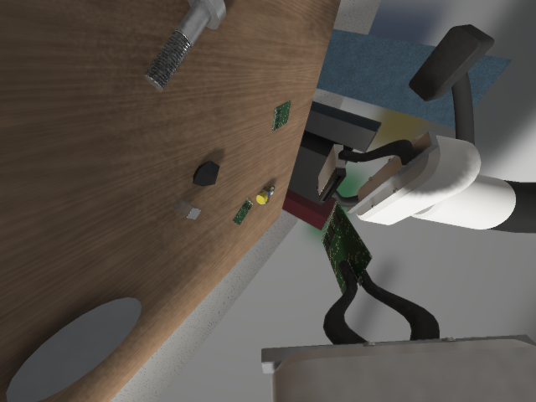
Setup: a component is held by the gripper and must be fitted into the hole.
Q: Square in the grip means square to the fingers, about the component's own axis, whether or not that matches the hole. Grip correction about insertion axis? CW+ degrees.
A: -9.0°
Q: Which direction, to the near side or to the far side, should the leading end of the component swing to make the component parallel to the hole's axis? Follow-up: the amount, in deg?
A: Near side, 28.3°
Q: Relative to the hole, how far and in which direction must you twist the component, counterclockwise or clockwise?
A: Twist it 3.5° counterclockwise.
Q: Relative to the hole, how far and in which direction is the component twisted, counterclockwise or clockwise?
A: It's twisted 3.5° clockwise.
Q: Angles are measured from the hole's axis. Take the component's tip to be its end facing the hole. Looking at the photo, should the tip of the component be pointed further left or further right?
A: It should be pointed further right.
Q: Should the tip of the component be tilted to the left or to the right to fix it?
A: The tip should be tilted to the right.
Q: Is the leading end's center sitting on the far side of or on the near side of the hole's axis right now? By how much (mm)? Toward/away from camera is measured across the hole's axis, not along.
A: Far side, 7.6 mm
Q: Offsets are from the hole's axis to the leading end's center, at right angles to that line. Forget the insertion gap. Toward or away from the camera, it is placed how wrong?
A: Too far away from the camera
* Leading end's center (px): (328,221)
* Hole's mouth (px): (331,190)
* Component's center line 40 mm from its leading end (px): (344,254)
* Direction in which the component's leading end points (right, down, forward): [-0.03, -0.53, 0.84]
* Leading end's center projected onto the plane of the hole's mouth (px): (327,194)
